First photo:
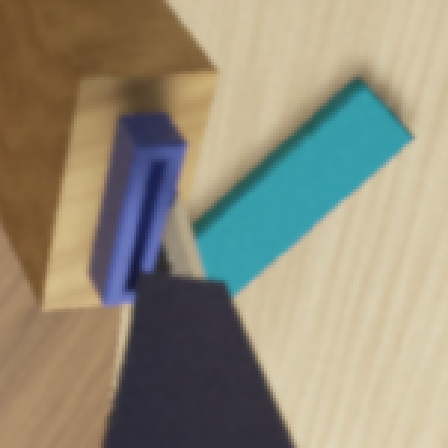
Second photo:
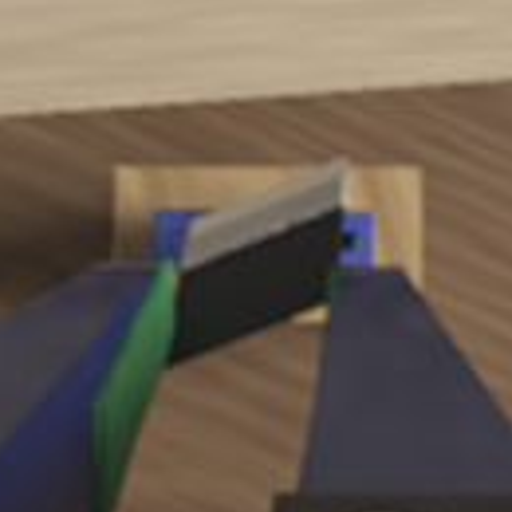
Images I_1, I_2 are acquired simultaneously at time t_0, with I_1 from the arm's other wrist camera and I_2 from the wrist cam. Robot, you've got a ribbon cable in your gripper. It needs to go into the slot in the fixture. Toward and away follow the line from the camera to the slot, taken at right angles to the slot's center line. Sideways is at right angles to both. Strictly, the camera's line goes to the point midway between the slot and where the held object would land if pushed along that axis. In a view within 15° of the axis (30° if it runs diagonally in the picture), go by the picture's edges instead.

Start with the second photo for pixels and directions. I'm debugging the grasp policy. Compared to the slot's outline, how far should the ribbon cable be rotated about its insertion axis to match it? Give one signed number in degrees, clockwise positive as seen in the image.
25°
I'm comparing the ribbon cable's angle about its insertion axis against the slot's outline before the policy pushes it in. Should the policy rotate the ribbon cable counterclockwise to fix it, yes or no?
No.
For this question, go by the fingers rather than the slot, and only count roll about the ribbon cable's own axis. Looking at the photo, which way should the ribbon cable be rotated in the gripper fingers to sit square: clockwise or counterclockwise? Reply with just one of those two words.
clockwise
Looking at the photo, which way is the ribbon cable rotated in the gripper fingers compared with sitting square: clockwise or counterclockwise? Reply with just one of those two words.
counterclockwise
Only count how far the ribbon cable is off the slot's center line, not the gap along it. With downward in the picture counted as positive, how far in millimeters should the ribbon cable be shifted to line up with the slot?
+4.8 mm
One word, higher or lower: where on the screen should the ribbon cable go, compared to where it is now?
lower
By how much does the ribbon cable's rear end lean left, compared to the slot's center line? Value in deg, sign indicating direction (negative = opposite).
1
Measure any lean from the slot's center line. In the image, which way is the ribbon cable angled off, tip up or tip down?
Tip up
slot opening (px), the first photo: (145, 228)
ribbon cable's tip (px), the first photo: (195, 254)
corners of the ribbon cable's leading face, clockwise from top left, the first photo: (174, 191), (180, 190), (214, 313), (209, 314)
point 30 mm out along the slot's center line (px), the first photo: (252, 413)
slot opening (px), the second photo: (263, 240)
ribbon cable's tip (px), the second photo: (270, 190)
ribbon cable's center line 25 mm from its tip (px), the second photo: (247, 322)
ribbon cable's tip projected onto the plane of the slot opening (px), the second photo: (273, 194)
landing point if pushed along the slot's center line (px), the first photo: (181, 231)
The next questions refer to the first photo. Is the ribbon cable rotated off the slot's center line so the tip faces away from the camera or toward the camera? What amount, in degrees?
away, 19 deg
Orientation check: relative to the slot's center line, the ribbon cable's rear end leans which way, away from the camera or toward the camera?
toward
